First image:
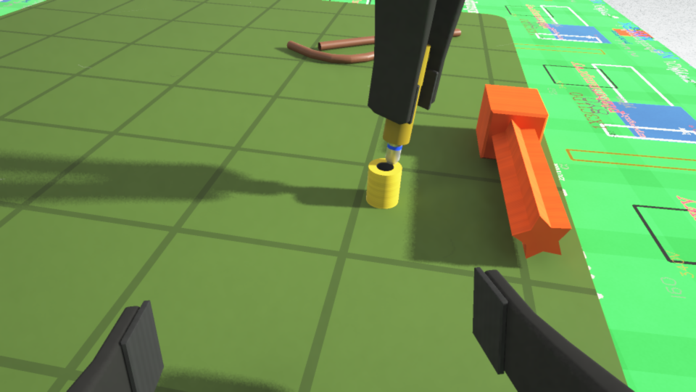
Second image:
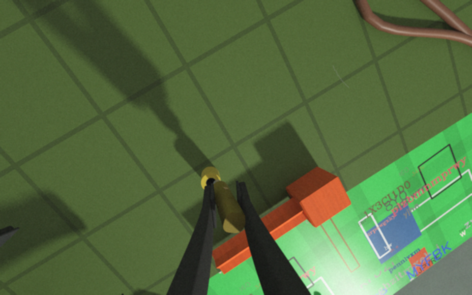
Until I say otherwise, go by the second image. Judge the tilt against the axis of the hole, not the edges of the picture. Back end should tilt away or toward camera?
toward
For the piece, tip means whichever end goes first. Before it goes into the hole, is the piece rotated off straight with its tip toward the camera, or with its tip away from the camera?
It's rotated with its tip toward the camera.
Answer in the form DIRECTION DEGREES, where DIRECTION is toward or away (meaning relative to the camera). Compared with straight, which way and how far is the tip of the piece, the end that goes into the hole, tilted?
toward 2
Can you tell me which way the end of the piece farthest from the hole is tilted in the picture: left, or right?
Right
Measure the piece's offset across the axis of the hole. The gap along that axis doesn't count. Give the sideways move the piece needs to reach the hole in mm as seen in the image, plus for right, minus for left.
-3.6 mm
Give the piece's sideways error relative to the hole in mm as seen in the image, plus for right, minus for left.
+3.6 mm
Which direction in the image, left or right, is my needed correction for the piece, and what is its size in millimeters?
Left, 3.6 mm
